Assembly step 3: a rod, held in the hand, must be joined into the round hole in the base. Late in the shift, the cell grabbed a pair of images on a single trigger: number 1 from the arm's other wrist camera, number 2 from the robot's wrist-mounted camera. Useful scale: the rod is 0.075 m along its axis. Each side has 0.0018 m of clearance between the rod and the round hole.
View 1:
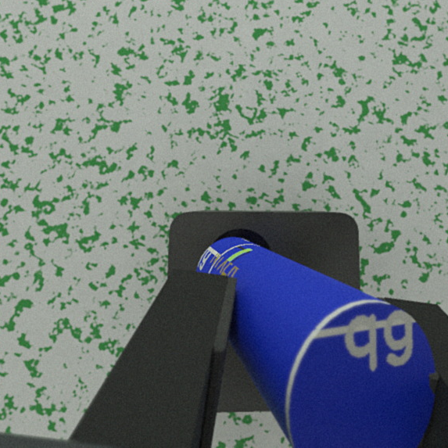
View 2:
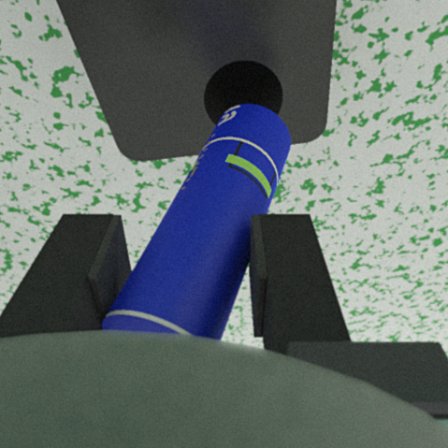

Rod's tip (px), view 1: (231, 272)
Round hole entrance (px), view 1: (240, 262)
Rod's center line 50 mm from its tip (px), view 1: (291, 325)
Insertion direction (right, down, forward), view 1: [-0.05, 0.12, 0.99]
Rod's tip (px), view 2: (252, 140)
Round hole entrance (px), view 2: (243, 100)
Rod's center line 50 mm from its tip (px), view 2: (198, 257)
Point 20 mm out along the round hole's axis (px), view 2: (245, 133)
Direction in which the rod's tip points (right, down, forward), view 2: [0.31, -0.76, 0.57]
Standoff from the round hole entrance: 23.5 mm
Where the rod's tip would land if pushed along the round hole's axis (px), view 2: (250, 100)
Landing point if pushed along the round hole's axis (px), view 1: (234, 261)
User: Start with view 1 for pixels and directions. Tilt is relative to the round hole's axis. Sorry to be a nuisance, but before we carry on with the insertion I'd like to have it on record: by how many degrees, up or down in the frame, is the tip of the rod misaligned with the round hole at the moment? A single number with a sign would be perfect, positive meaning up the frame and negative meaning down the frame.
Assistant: +2°
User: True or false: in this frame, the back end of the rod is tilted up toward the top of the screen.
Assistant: False
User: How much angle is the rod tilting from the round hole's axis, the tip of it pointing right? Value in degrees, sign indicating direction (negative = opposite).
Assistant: -18
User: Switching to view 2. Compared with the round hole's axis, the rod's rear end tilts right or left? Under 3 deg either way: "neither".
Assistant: Left
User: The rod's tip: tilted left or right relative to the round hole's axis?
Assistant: Right
